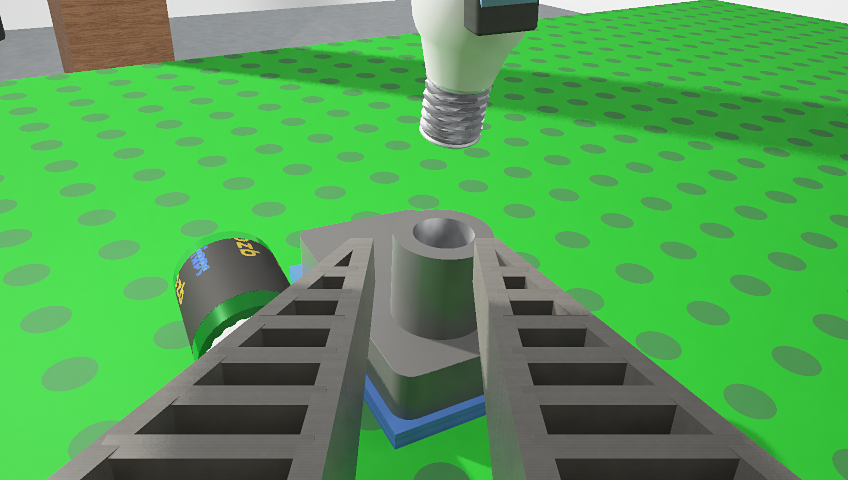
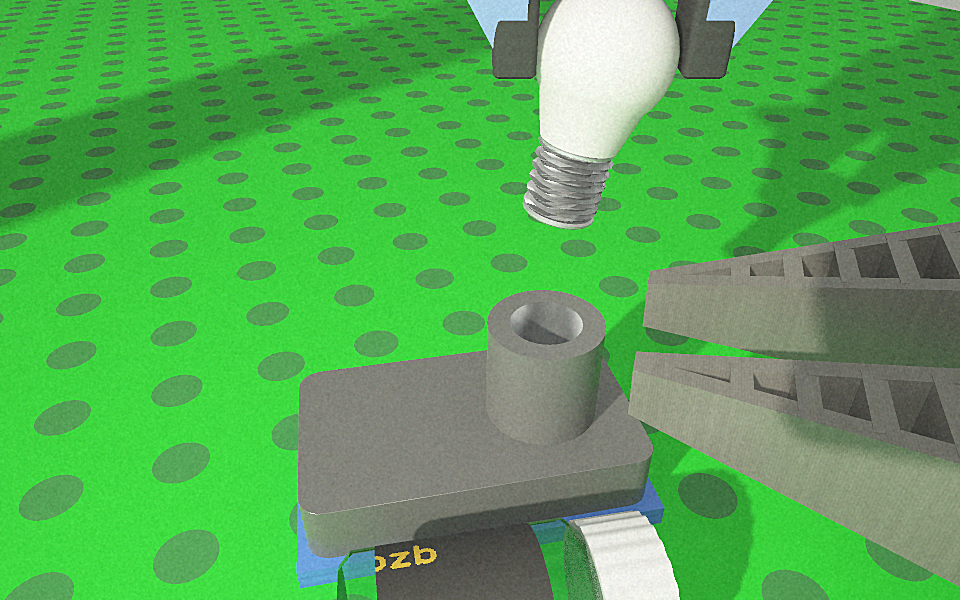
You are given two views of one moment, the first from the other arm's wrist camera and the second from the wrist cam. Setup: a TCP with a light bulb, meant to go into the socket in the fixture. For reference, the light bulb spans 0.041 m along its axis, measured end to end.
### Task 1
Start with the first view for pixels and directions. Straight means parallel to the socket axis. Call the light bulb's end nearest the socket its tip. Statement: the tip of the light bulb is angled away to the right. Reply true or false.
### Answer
false

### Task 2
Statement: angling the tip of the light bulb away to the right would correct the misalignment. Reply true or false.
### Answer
true

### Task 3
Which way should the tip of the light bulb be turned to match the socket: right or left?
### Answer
Right

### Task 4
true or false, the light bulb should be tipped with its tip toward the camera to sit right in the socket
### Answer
true

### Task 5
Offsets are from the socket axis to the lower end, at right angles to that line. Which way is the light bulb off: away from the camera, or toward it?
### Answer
toward

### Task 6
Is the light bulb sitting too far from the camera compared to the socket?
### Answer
No
